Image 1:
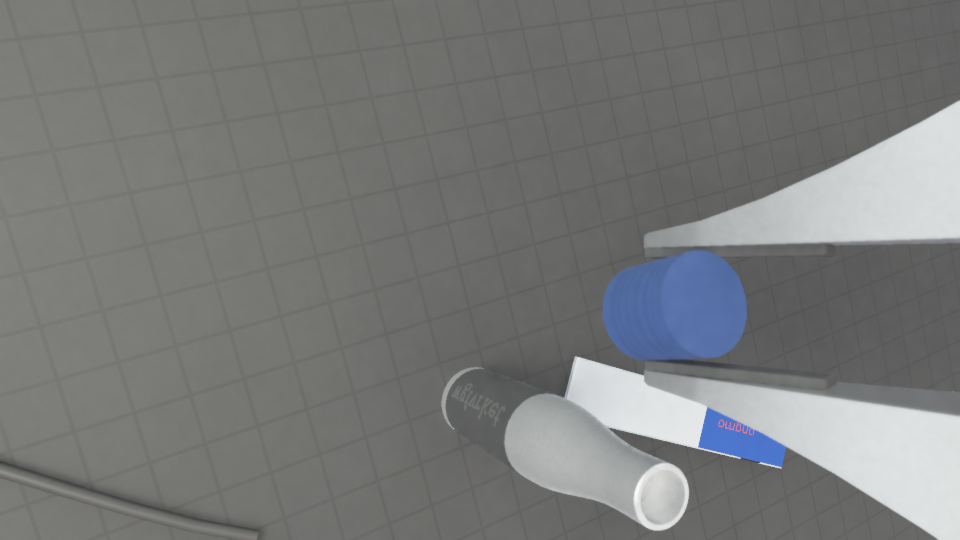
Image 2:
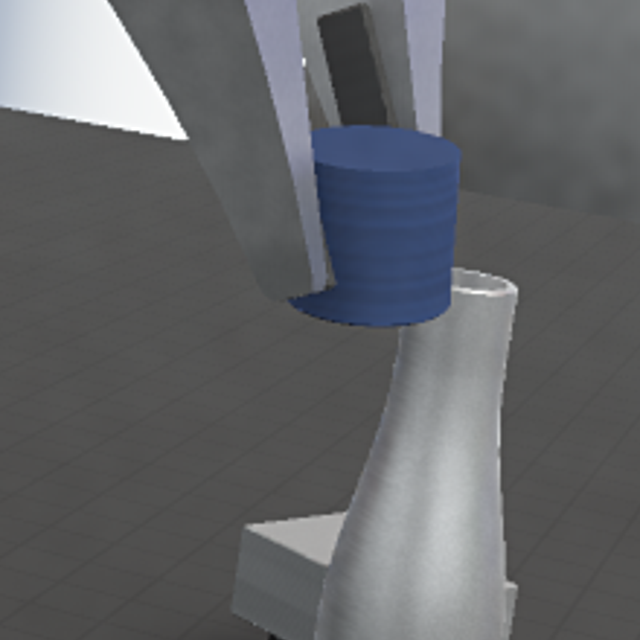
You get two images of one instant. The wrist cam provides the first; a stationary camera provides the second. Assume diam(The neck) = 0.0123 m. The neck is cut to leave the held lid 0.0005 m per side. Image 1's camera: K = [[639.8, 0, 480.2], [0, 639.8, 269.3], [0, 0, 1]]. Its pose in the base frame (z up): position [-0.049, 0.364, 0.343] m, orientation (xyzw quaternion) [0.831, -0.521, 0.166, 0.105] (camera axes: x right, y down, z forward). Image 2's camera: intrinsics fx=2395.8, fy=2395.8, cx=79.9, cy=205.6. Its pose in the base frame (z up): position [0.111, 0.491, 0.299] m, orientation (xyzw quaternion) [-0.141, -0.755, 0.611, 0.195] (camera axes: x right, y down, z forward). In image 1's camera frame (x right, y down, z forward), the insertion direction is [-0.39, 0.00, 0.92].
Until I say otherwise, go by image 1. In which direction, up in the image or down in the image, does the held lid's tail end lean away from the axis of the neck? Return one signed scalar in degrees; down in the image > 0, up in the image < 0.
-9
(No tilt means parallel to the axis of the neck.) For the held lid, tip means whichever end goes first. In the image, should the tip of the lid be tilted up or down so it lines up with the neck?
up
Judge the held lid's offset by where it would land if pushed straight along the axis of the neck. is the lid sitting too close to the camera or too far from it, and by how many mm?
too close to the camera, 18 mm
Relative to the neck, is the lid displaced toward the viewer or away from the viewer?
Toward the viewer
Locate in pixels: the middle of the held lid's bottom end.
(641, 313)
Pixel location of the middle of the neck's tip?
(663, 497)
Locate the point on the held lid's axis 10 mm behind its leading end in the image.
(680, 307)
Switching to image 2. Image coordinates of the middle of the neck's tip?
(463, 279)
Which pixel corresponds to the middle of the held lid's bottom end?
(366, 299)
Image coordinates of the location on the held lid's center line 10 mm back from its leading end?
(372, 204)
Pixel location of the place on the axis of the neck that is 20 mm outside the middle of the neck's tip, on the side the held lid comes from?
(490, 105)
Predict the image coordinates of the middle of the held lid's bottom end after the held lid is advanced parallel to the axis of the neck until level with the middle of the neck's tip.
(362, 326)
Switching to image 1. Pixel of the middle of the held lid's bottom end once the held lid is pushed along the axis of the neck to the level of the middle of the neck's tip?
(632, 312)
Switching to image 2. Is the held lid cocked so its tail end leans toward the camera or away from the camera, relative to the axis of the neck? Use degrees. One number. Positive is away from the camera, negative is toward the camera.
-8
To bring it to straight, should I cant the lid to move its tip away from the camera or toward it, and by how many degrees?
Tip toward the camera, 8°
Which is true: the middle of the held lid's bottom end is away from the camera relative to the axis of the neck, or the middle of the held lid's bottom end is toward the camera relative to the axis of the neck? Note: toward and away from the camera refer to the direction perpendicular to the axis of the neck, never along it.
Toward
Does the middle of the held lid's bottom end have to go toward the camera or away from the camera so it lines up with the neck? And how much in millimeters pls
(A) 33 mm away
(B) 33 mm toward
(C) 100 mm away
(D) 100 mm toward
A
